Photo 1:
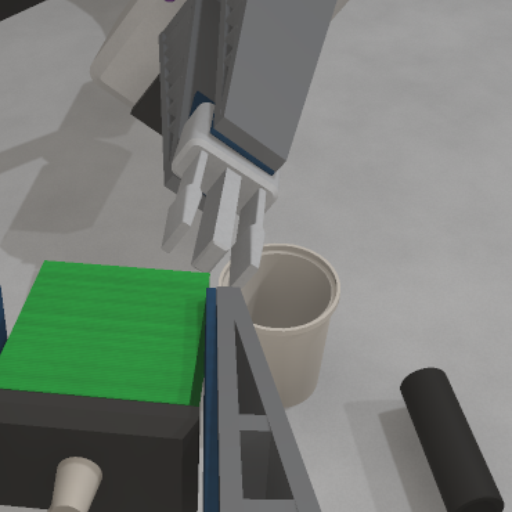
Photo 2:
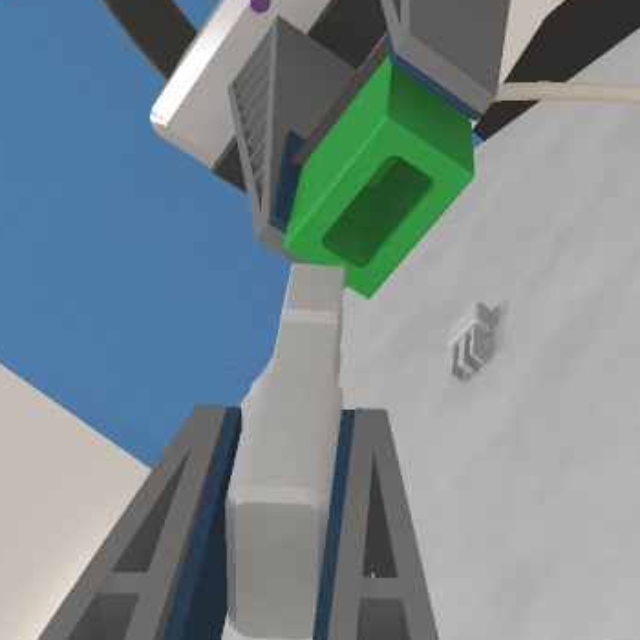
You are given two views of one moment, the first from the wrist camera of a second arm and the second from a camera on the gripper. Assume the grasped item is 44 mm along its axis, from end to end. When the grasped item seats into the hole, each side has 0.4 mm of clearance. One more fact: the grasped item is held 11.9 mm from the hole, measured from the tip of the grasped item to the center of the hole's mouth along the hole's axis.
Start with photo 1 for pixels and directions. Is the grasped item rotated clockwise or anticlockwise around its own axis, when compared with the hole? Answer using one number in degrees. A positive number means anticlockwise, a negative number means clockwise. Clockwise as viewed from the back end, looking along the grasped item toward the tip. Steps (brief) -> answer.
Across its tip, its midline runs from (171, 235) to (247, 282)
Matched to the hole, that would run from (164, 255) to (255, 262)
So it's rolled about 32° anticlockwise
Final answer: 32
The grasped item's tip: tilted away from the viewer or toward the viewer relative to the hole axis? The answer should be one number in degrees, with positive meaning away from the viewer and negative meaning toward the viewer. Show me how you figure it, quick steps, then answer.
Tip at (209, 258)
30 mm back along its center line: (226, 170)
If it were straight, that would be at (224, 168)
The difference has a component of 2.2 px away from the viewer
At about 4.38 px/mm, that's 2.2 / 4.38 = 0.5 mm
Its back end leans asin(0.5 / 30) = 1° that way, so its tip points toward the viewer
Final answer: -1
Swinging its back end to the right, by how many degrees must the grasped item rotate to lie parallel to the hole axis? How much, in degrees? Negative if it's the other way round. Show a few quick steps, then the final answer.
Tip at (209, 258)
30 mm back along its center line: (226, 170)
If it were straight, that would be at (224, 168)
The difference has a component of 2.7 px to the right
At about 5.07 px/mm, that's 2.7 / 5.07 = 0.5 mm
Its back end leans asin(0.5 / 30) = 1° that way, so its tip points to the left
Final answer: -1
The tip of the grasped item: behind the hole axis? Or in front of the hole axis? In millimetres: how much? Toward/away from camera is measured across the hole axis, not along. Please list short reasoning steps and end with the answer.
Photo 1: tip at (209, 258), hole at (128, 303)
Photo 2: tip at (317, 313), hole at (376, 213)
Let g be the gap along the axis, d the offset away from photo 1's camera, and s the offset to the right in photo 1
s ≈ 11.0 mm
In photo 1 it looks 10.5 mm out along the axis: 0.66 g - 0.75 d + 0.05 s = 10.5
In photo 2 it looks -6.4 mm across the axis (right is positive): 0.94 d - 0.34 s = -6.4
Solving: g = 11.9 mm, d = -2.8 mm
Final answer: in front, 2.8 mm
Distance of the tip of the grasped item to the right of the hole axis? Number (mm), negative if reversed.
11.0
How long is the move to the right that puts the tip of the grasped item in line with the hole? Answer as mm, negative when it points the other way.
-11.0
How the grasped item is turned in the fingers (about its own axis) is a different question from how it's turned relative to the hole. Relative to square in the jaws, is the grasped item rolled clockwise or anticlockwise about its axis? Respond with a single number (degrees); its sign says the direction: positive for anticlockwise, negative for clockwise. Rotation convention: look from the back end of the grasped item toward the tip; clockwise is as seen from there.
-3
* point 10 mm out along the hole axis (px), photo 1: (139, 264)
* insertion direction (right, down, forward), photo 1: [-0.09, 0.48, -0.87]
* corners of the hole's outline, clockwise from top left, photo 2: (392, 151), (438, 182), (362, 271), (317, 243)
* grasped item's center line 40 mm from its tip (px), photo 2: (280, 545)
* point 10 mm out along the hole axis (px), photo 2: (373, 250)
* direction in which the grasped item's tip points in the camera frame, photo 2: [-0.02, -0.51, 0.86]
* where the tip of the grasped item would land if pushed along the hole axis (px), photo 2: (325, 266)
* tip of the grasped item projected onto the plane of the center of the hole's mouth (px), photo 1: (202, 305)
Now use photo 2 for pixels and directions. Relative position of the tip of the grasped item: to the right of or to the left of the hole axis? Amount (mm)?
left, 6.0 mm
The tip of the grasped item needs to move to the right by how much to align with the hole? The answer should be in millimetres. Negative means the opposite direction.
6.0
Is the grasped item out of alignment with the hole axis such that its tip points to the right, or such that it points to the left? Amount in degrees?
left, 1°
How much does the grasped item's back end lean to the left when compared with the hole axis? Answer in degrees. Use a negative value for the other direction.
-1
